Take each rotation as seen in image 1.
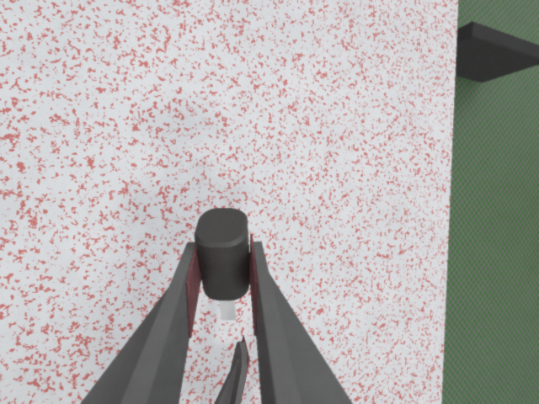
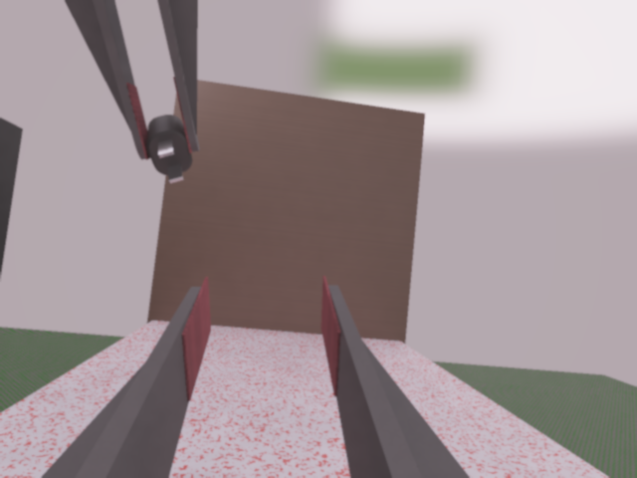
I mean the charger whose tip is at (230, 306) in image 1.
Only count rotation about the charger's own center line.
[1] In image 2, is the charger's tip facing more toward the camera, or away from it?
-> Toward
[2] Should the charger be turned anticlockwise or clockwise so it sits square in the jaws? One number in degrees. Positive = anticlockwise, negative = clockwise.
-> 5
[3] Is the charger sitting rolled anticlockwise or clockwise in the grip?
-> Clockwise
